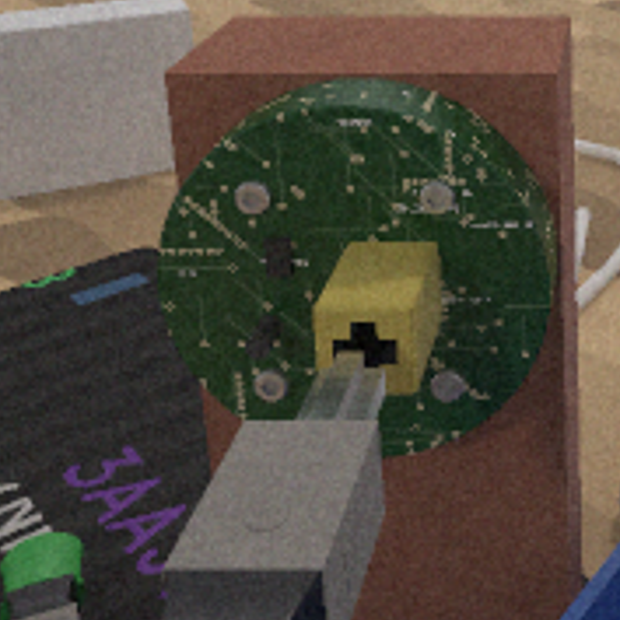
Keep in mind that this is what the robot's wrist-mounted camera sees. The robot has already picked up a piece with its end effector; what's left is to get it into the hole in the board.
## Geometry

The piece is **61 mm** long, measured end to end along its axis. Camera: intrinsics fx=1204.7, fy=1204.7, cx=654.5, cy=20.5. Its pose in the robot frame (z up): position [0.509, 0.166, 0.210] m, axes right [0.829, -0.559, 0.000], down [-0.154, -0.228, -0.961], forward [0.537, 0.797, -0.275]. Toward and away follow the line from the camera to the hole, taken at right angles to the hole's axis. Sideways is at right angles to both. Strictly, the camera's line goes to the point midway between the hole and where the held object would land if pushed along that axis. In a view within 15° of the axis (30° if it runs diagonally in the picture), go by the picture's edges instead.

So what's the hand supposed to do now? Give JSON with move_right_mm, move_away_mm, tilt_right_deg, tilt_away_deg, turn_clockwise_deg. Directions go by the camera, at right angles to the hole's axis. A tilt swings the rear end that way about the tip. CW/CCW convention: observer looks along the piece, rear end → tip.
{"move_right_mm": 0.0, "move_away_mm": 0.0, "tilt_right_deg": 0, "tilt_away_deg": 0, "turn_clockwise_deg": 0}
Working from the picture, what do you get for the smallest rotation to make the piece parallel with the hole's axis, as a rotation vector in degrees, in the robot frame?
[0, 0, 0]
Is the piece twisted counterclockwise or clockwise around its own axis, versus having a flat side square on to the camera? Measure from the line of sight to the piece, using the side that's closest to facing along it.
counterclockwise
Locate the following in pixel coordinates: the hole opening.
[365, 351]
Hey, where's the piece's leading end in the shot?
[353, 378]
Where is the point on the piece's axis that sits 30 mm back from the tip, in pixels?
[271, 569]
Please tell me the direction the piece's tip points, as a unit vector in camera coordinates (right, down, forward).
[0.00, -0.28, 0.96]
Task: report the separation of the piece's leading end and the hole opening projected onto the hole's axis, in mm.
5.5 mm
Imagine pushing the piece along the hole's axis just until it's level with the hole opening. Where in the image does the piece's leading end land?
[365, 351]
